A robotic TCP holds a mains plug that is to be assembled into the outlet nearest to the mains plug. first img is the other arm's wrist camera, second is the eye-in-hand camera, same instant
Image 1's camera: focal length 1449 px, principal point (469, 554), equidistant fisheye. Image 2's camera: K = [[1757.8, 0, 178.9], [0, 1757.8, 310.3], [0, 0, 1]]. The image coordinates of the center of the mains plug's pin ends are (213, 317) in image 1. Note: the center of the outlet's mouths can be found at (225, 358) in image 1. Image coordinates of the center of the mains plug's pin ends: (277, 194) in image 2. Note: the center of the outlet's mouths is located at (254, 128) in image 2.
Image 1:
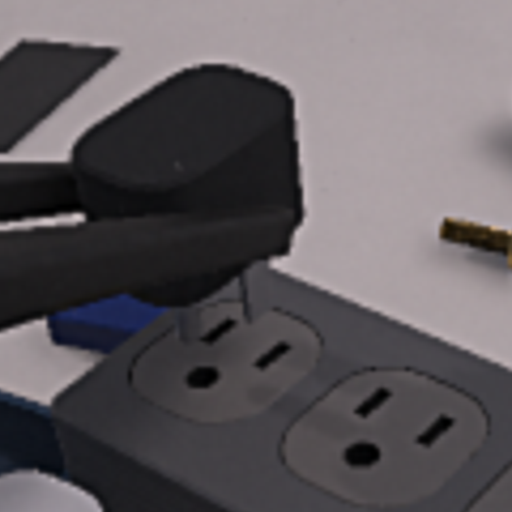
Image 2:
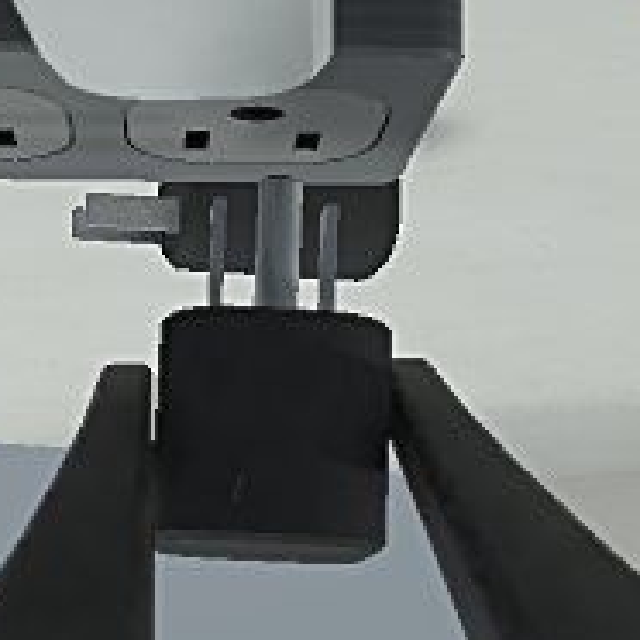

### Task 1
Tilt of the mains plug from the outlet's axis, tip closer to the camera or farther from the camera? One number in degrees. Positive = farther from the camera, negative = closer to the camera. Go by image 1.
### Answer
2.5

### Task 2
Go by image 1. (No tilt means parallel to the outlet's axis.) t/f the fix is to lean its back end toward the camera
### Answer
false

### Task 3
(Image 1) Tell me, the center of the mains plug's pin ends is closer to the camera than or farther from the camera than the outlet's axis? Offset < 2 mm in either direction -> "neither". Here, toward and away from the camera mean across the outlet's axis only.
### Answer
Farther

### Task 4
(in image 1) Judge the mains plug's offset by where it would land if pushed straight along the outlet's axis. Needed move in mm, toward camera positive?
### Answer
2.8 mm
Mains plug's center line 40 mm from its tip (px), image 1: (182, 120)
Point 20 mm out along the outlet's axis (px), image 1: (209, 265)
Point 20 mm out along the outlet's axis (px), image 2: (253, 303)
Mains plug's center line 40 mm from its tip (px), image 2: (262, 552)
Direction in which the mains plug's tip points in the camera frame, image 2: [0.05, -0.98, 0.20]
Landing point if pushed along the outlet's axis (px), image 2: (277, 132)
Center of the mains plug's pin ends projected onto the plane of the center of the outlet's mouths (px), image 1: (219, 349)

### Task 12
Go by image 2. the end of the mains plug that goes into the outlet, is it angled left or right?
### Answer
right
